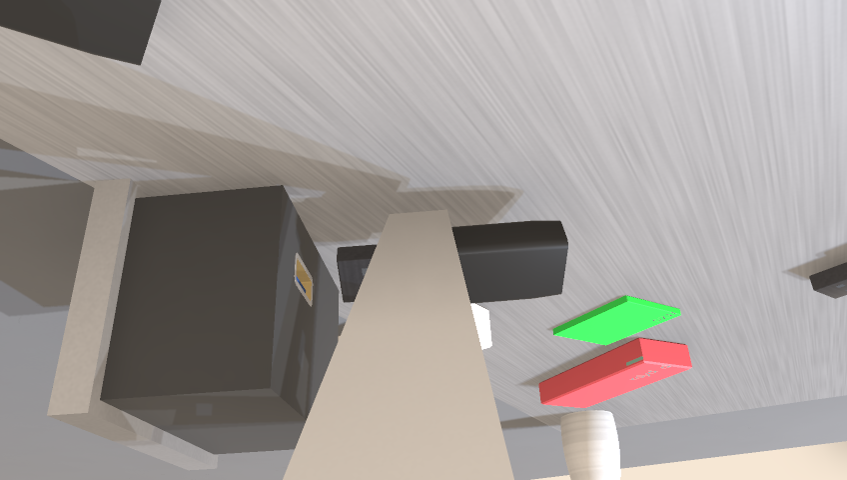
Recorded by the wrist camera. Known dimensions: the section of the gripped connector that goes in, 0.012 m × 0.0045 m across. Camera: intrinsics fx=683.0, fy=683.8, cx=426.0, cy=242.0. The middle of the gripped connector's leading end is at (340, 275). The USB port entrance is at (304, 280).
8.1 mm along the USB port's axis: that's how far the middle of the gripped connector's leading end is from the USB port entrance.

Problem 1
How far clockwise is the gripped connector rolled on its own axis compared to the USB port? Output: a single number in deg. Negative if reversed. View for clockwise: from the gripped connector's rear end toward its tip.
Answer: 22
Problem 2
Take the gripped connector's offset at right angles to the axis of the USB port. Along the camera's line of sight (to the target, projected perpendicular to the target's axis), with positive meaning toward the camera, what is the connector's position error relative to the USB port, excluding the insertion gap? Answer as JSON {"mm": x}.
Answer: {"mm": 2.0}
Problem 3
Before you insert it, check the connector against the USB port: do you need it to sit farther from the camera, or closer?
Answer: Farther
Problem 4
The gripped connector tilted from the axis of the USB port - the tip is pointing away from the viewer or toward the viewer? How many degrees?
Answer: Toward, 6°
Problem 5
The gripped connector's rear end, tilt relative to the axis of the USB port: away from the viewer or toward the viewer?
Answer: Away
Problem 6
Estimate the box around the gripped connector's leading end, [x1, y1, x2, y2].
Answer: [336, 246, 343, 303]
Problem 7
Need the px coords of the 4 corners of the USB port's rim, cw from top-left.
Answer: (296, 257), (311, 281), (310, 302), (295, 279)
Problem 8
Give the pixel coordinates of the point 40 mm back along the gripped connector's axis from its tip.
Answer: (530, 260)
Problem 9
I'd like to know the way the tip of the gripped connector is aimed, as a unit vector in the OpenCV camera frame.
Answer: [-1.00, 0.08, -0.04]
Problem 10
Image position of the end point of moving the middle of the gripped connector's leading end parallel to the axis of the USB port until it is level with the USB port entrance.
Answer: (301, 278)
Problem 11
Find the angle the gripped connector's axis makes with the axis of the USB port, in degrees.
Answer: 6°
